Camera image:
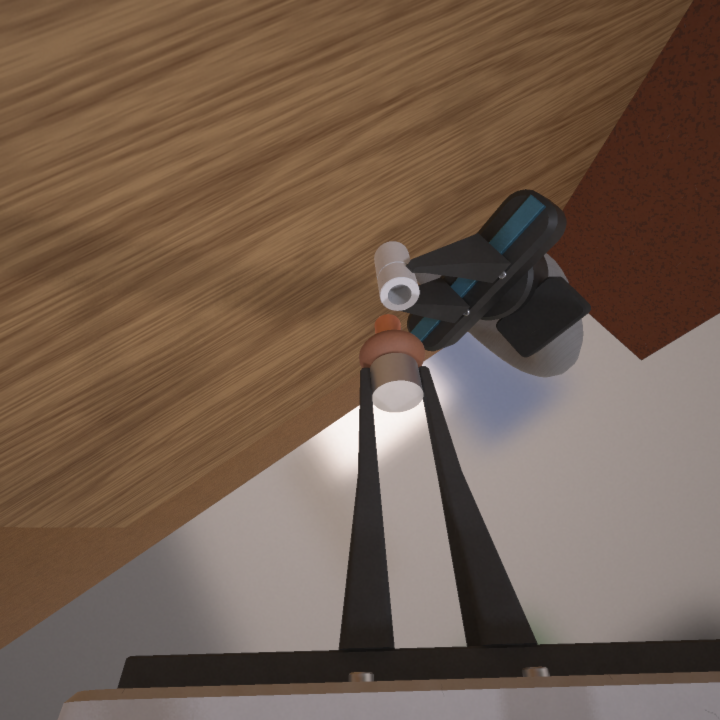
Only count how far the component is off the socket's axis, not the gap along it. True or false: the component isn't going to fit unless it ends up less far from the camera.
False
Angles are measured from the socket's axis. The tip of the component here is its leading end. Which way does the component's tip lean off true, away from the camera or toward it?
Toward
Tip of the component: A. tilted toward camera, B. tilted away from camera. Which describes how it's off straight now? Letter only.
A
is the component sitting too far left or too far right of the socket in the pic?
too far left
